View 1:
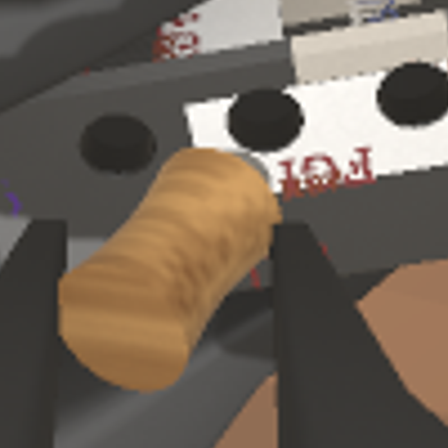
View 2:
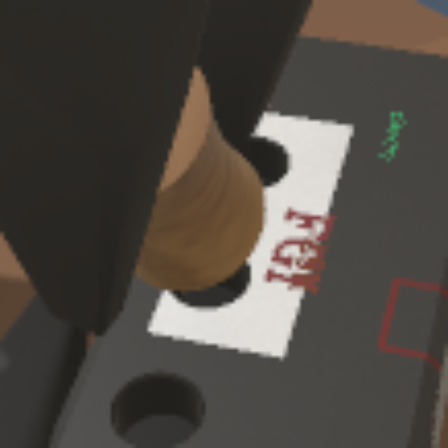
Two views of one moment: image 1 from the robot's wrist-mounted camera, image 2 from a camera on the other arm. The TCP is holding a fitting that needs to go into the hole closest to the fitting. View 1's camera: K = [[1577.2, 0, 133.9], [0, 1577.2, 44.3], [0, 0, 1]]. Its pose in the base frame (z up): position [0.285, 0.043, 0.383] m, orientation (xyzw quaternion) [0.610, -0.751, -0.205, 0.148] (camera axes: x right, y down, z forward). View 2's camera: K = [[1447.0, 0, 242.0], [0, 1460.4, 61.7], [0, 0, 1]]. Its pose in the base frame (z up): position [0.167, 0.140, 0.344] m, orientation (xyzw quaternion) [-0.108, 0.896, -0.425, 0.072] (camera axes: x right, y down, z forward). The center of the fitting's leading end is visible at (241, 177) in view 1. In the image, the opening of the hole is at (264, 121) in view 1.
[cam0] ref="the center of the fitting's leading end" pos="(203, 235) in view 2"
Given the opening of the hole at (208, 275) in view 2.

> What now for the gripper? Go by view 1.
Tilt the fitting's rear end 26.6 deg right, pivoting on its tip. Move the fitting 2.8 mm right and 1.1 mm to the near side. Then push it straight in.
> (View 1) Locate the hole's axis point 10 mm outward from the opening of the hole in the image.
(269, 175)
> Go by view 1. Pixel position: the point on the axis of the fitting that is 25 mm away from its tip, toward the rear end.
(122, 324)
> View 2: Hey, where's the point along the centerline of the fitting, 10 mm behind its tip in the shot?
(174, 195)
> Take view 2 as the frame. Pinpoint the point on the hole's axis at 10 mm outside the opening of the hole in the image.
(203, 197)
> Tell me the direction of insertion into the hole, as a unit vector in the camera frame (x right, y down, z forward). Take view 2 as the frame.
[0.03, 0.78, 0.63]
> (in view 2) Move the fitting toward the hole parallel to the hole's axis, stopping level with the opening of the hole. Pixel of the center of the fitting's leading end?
(207, 300)
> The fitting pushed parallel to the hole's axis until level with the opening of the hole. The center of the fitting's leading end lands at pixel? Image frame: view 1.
(239, 132)
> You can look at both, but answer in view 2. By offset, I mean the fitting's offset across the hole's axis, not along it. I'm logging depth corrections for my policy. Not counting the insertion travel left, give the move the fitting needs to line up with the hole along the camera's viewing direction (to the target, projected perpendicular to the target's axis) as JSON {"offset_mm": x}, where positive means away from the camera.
{"offset_mm": 3.0}
